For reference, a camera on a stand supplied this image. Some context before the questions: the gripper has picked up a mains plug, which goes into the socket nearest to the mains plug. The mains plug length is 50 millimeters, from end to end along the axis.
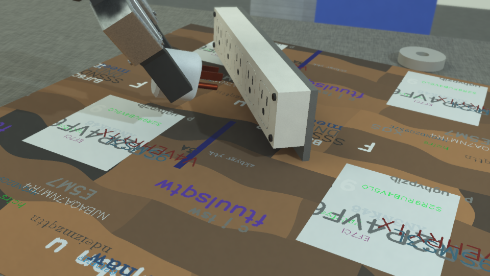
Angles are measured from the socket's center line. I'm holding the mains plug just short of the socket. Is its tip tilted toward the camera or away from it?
Away from the camera.

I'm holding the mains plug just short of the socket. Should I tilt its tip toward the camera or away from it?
Toward the camera.

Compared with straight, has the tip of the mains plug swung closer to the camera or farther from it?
farther

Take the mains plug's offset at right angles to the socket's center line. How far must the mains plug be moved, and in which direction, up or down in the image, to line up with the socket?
3.5 mm down

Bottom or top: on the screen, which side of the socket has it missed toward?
top

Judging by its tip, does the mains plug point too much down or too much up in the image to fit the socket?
down

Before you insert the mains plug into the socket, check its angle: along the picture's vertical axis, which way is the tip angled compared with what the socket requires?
Down

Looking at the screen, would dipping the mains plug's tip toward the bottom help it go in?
No
